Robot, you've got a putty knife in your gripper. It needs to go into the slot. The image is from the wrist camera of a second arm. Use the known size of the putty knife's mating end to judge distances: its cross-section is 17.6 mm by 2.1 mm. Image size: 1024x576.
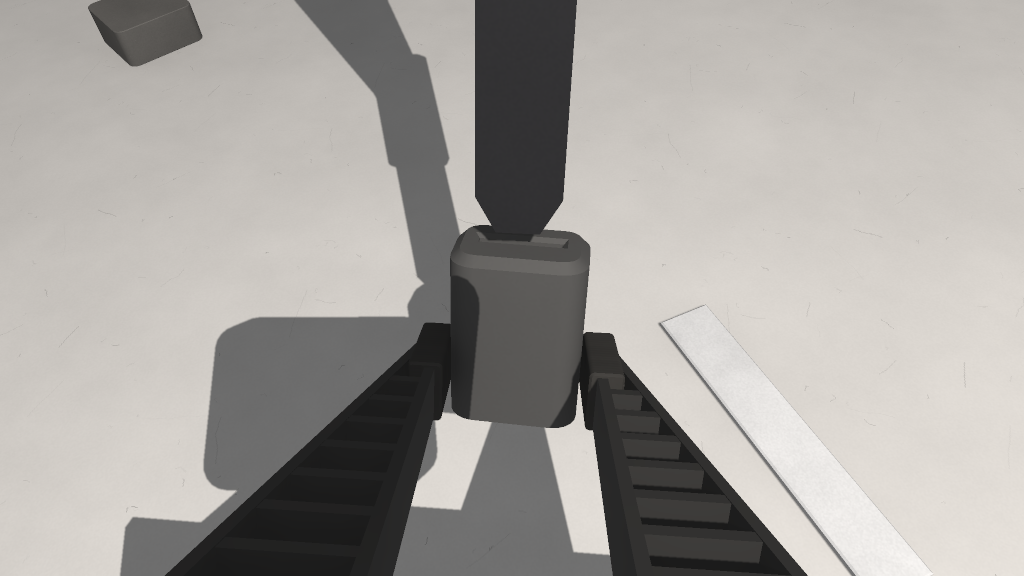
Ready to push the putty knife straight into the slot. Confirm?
Not yet. Tilt the putty knife's rear end 3° farther from the camera, pivoting on its tip. Roll it 4° clockwise, as seen from its rear end. Move the putty knife 0.7 mm right and 5.2 mm farther from the camera. Then push it straight in.
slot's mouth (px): (521, 240)
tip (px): (517, 232)
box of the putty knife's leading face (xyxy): [495, 230, 540, 234]
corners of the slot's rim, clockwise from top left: (479, 234), (564, 240), (563, 246), (477, 239)
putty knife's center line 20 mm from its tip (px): (521, 139)
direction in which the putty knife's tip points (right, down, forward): [-0.02, 0.85, 0.52]
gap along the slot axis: 4.1 mm
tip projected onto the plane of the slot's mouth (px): (517, 250)
